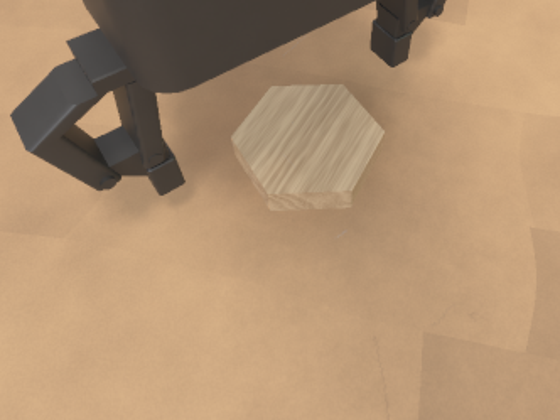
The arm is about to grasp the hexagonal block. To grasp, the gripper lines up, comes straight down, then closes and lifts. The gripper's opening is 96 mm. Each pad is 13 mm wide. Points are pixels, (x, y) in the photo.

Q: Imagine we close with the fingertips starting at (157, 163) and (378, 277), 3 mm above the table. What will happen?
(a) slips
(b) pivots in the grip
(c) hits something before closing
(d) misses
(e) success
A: a
